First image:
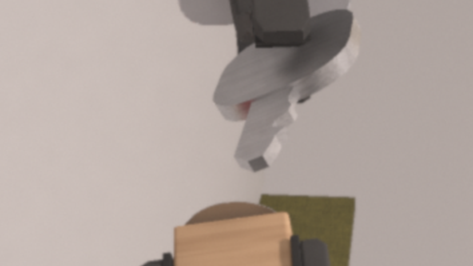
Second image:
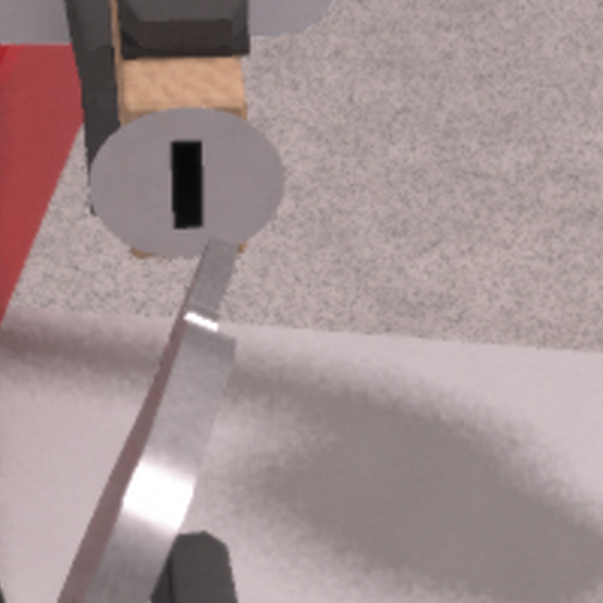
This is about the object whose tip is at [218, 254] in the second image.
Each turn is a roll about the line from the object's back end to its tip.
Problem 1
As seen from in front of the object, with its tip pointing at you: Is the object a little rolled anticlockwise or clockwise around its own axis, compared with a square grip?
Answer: Anticlockwise

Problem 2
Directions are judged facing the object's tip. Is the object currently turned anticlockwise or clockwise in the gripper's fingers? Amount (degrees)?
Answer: 29° anticlockwise
